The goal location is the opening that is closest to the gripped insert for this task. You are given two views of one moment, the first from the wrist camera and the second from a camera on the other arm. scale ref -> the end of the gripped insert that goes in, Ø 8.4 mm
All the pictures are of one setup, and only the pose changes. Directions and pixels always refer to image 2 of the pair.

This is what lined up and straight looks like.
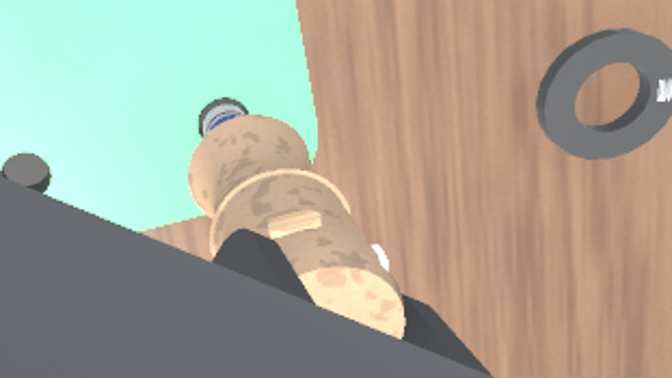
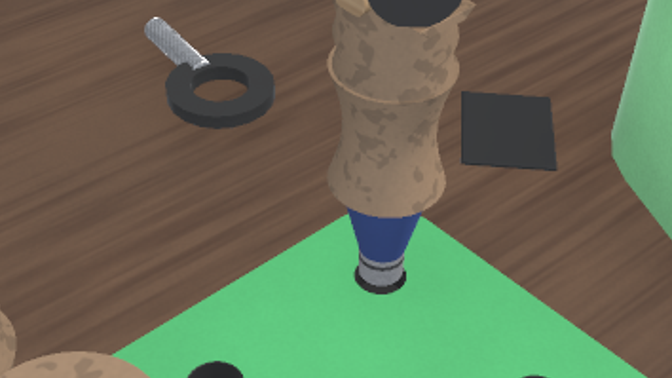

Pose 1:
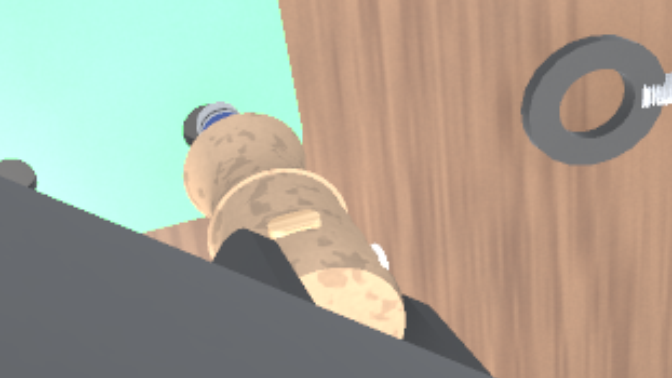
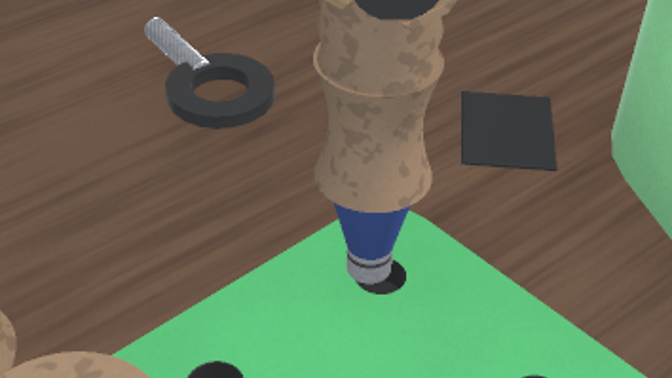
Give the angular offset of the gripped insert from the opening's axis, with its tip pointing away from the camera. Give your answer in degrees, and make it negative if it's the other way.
-1

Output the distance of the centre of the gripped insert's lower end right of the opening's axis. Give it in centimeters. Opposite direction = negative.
-0.22
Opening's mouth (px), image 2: (380, 275)
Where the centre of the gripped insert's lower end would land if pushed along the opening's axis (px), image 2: (368, 273)

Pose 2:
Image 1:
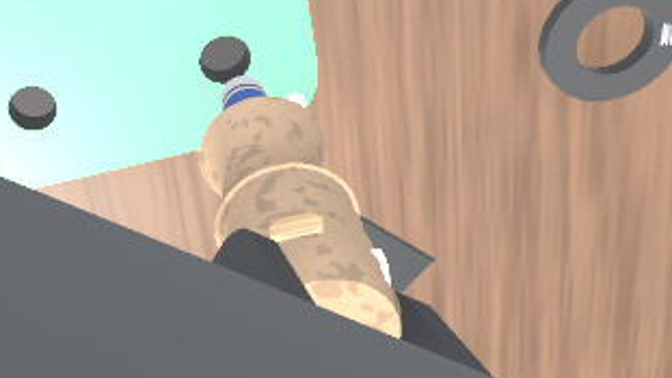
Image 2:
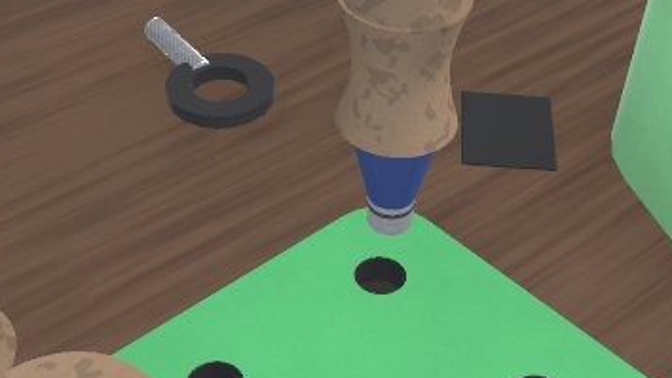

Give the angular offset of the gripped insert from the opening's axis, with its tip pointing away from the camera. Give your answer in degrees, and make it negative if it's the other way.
0

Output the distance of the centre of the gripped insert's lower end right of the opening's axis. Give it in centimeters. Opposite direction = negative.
0.11
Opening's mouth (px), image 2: (380, 275)
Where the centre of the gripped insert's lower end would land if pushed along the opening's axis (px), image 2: (386, 264)

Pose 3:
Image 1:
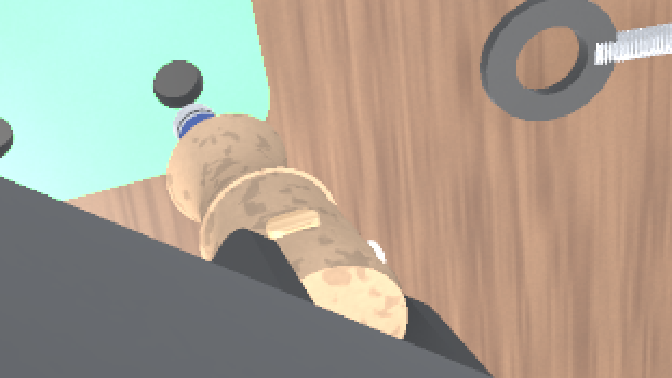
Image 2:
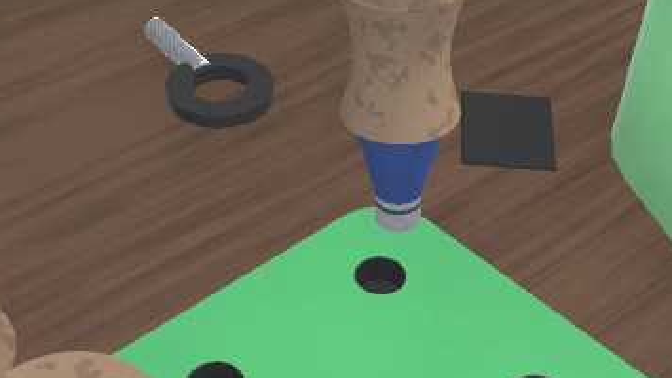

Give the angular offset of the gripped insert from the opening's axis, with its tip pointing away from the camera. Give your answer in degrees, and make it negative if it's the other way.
-5

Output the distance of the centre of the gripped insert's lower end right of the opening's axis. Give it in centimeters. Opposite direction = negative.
0.25
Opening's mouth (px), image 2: (380, 275)
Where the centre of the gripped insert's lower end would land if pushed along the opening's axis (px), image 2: (394, 263)
